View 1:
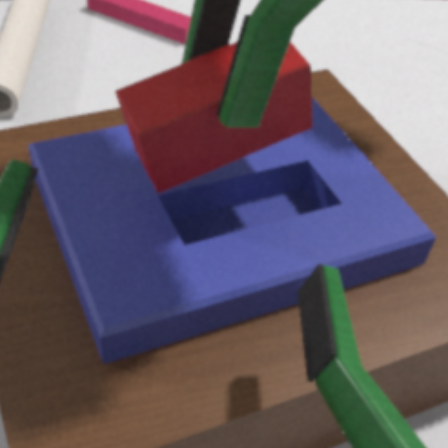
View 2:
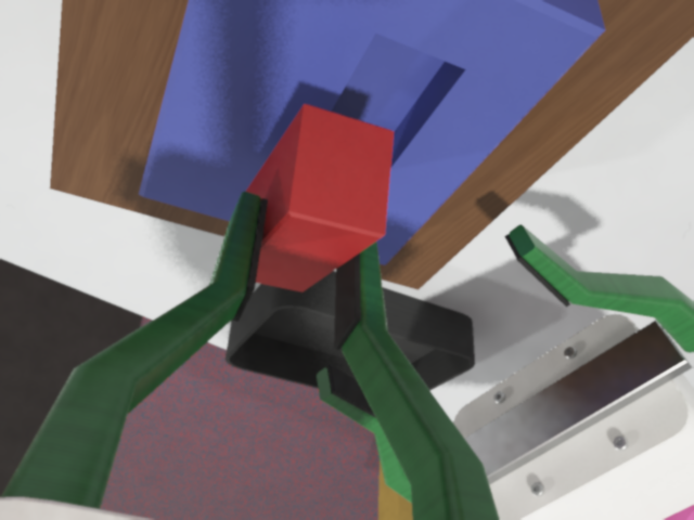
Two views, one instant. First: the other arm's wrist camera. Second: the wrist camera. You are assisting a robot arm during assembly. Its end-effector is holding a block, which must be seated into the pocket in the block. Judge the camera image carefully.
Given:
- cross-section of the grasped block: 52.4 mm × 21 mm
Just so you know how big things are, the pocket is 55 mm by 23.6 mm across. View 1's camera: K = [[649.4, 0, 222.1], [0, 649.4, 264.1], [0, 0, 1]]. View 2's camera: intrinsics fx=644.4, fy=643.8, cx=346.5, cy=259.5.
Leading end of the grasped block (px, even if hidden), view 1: [223, 140]
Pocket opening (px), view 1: [250, 199]
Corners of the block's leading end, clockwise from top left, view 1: [138, 151], [281, 92], [309, 128], [159, 193]
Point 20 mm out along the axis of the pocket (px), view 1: [257, 149]
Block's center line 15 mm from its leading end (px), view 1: [216, 104]
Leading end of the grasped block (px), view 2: [310, 163]
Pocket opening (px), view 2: [371, 128]
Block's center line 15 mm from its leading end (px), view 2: [303, 219]
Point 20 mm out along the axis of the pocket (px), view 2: [368, 187]
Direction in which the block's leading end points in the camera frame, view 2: [0.10, -0.94, 0.32]
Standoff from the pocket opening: 14.4 mm
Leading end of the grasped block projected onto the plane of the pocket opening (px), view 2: [314, 122]
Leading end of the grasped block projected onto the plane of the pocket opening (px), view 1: [220, 175]

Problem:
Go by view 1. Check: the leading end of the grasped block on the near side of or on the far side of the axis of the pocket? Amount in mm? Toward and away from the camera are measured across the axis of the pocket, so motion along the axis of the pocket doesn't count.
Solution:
10.2 mm to the far side

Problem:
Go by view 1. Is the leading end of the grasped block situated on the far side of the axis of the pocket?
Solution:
Yes

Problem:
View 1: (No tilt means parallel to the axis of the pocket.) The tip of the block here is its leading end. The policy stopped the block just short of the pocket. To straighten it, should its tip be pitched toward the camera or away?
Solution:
Its tip should be pitched toward the camera.

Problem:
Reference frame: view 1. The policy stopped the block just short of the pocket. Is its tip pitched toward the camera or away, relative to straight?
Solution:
Its tip is pitched away from the camera.

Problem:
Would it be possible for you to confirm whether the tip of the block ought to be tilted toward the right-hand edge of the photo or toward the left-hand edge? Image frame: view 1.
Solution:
It ought to be tilted toward the left-hand edge.

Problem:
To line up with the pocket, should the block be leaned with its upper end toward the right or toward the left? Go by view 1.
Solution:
Its upper end should be leaned toward the right.
